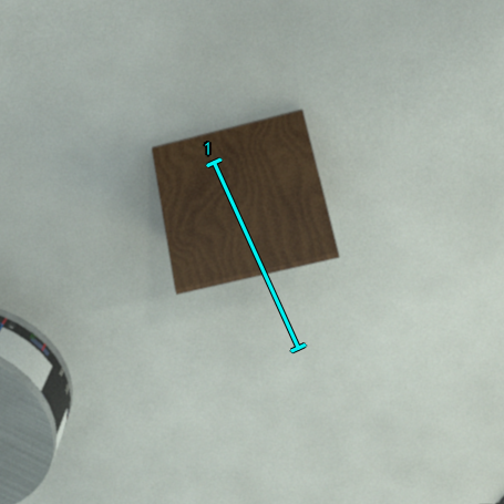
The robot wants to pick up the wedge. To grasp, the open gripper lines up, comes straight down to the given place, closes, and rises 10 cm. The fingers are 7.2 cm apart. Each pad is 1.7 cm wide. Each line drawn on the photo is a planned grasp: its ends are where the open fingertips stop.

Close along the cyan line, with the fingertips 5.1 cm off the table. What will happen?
The fingers miss it, and close on air.
